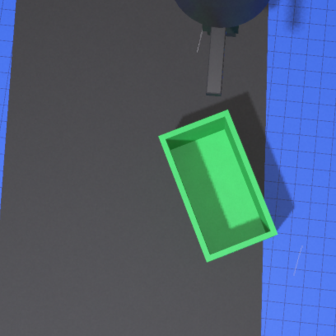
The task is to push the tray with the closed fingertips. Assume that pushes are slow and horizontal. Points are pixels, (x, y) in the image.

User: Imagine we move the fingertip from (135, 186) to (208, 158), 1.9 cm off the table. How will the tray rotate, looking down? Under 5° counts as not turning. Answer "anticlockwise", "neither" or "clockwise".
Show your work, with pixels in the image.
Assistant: In the image, it goes mostly right.
The center of mass is at (217, 189).
The push's line passes above the center of mass.
Pushing right, above the center of mass, turns it clockwise.
Answer: clockwise
